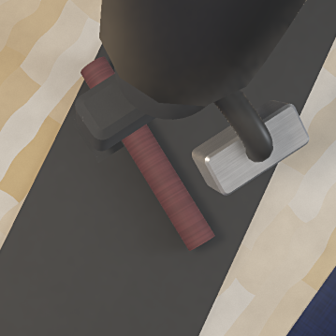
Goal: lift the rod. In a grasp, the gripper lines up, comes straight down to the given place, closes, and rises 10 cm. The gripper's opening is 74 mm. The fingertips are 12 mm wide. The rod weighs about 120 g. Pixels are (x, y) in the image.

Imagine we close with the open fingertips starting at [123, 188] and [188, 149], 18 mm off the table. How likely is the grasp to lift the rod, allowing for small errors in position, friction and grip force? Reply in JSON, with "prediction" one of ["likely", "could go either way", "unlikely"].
{"prediction": "could go either way"}
